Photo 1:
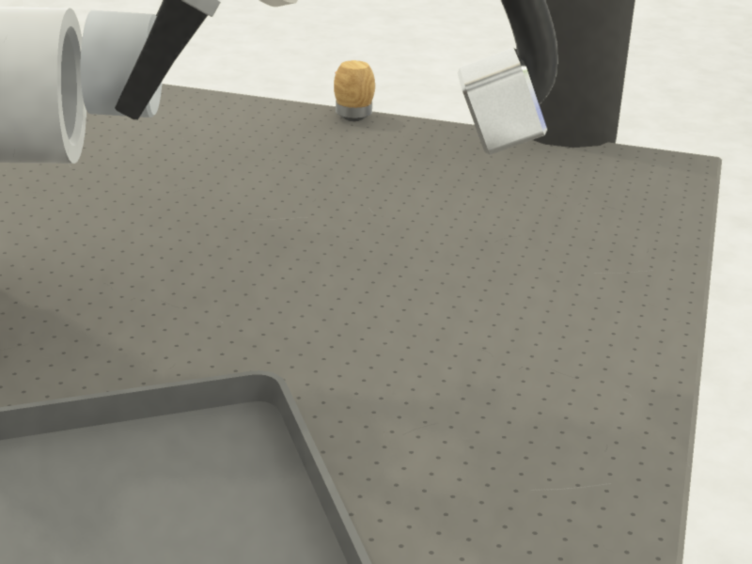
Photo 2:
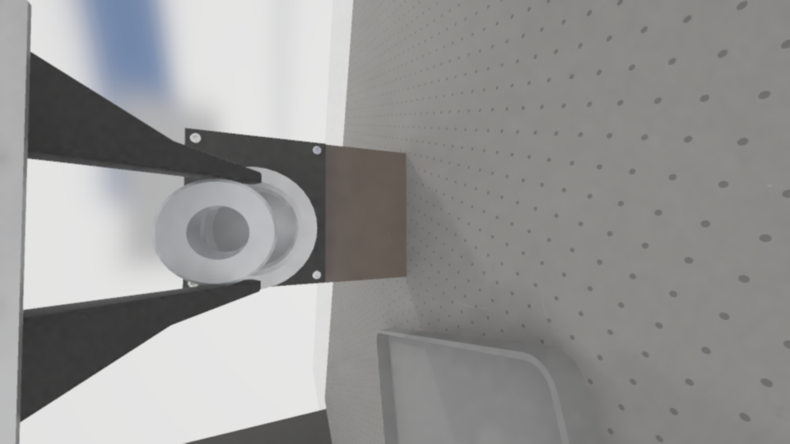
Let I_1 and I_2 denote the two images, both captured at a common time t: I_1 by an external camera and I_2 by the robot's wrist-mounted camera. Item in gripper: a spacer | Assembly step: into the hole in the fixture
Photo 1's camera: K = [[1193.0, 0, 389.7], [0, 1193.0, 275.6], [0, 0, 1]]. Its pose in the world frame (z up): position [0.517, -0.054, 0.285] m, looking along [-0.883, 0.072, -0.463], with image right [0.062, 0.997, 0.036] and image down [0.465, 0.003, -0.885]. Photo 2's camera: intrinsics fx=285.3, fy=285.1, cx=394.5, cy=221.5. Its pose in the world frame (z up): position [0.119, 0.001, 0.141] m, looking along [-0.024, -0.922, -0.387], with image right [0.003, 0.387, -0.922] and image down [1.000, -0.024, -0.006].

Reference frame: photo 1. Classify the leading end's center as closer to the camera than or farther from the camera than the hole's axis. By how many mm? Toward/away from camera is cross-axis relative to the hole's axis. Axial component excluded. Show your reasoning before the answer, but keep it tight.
Leading end at (91, 62), hole at (72, 86)
Gap along the axis ≈ 7.1 mm
Pushed straight in, it lands at (70, 61)
Its miss has a component of 1.8 px closer to the camera
Scale that way ≈ 0.57 px/mm
Offset = 1.8 / 0.57 = 3.2 mm
Answer: closer, 3.2 mm

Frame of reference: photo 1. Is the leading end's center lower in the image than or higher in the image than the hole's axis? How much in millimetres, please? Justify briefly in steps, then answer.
Leading end at (91, 62), hole at (72, 86)
Gap along the axis ≈ 7.1 mm
Pushed straight in, it lands at (70, 61)
Its miss has a component of 24.6 px up in the image
Scale that way ≈ 2.98 px/mm
Offset = 24.6 / 2.98 = 8.3 mm
Answer: higher, 8.3 mm

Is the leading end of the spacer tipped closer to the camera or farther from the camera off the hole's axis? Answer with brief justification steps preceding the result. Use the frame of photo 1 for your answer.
If it were straight, the spacer would be seen about 80° from end-on
It's seen about 78° from end-on
Its rear end leans 80 - 78 = 2° closer to the camera, so its leading end points farther from the camera
Answer: farther

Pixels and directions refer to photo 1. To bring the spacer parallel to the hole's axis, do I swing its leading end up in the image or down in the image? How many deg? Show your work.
Leading end at (91, 62)
10 mm back along its center line: (121, 64)
If it were straight, that would be at (121, 62)
The difference has a component of 1.4 px down in the image
At about 2.99 px/mm, that's 1.4 / 2.99 = 0.5 mm
Its rear end leans asin(0.5 / 10) = 3° that way, so its leading end points up in the image
Answer: down, 3 degrees

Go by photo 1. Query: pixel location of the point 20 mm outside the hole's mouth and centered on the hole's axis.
(132, 87)

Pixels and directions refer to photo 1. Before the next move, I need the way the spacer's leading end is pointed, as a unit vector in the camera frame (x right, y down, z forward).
[-1.00, -0.06, -0.05]

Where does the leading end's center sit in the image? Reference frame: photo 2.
(226, 229)

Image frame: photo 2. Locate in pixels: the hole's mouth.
(253, 228)

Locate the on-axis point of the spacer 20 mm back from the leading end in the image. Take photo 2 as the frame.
(219, 232)

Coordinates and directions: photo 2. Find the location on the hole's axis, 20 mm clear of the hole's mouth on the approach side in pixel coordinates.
(249, 228)

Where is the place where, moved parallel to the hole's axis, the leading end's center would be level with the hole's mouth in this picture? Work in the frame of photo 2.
(229, 229)
